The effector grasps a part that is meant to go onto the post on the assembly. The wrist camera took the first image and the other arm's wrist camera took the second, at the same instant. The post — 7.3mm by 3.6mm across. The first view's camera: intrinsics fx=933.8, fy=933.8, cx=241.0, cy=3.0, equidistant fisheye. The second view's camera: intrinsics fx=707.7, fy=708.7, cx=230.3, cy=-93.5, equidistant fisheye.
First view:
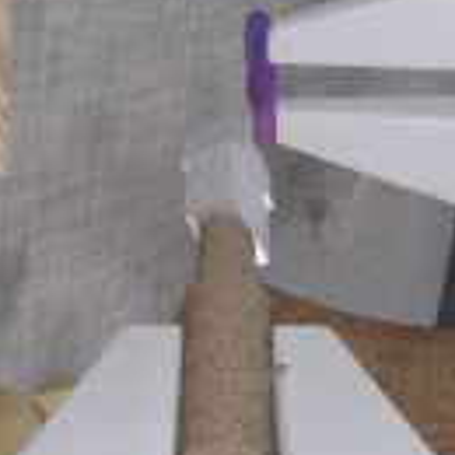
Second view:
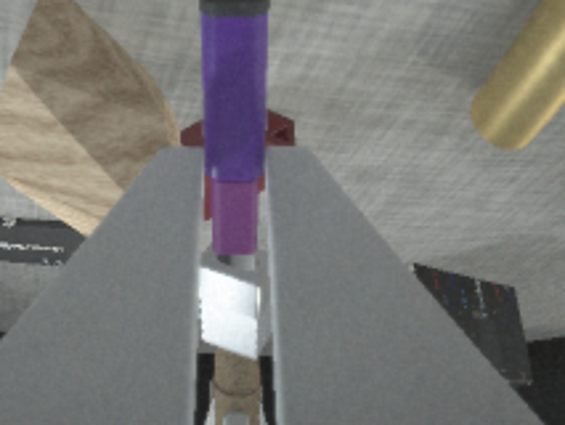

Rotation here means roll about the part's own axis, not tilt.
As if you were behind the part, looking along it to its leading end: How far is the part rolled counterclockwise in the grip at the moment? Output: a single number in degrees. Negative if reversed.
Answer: 26.6
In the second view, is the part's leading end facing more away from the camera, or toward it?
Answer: Toward
